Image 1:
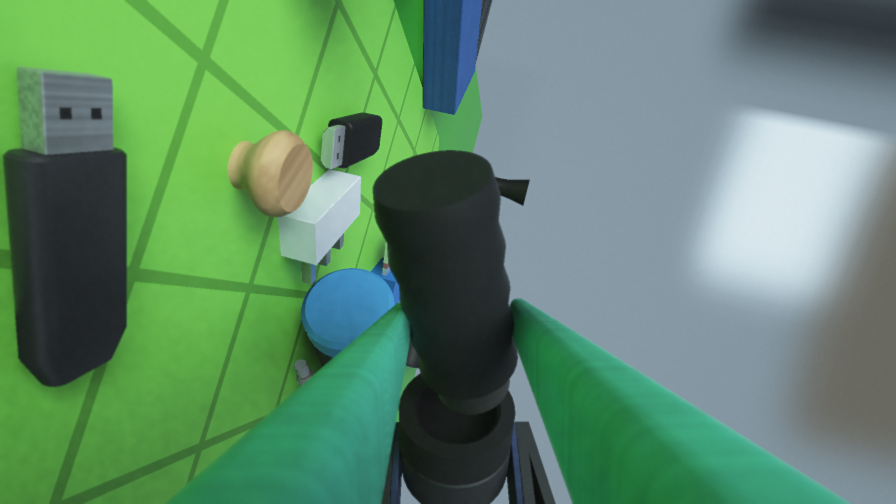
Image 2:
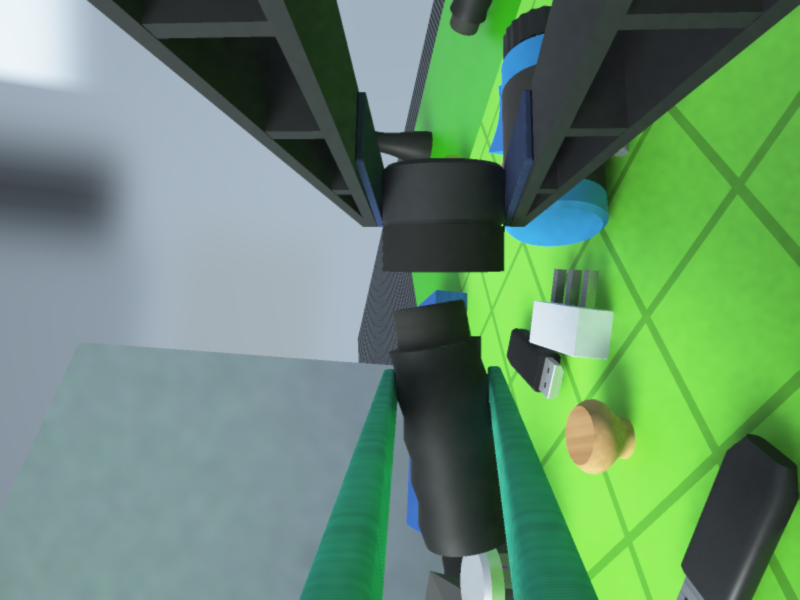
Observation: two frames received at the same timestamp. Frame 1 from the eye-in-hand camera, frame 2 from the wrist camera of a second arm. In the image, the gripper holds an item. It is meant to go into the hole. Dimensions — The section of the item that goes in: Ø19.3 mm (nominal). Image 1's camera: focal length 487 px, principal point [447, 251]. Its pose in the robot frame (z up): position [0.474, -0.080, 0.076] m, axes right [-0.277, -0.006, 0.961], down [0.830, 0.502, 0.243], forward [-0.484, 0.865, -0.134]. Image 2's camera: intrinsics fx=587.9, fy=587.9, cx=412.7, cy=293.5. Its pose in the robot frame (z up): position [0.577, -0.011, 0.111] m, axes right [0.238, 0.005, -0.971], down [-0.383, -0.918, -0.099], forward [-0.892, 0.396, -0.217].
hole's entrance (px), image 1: [456, 406]
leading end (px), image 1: [473, 384]
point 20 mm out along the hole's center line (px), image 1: [459, 352]
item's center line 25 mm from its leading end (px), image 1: [459, 315]
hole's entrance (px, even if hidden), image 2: [443, 270]
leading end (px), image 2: [427, 305]
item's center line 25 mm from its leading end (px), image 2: [444, 399]
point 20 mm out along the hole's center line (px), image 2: [442, 346]
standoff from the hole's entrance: 9.0 mm
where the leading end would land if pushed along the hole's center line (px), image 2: [428, 270]
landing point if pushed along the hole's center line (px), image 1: [471, 407]
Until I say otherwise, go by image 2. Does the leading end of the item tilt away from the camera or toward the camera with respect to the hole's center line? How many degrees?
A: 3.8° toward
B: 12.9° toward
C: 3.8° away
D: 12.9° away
C
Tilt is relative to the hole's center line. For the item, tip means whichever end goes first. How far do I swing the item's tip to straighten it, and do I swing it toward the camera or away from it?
3.8°, toward the camera
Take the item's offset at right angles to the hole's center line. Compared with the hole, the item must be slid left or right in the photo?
Right
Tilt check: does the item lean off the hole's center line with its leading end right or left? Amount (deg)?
10.1° left
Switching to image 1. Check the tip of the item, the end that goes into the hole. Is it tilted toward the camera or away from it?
Away from it
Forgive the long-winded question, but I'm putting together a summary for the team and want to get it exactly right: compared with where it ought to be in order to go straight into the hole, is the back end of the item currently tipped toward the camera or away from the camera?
Toward
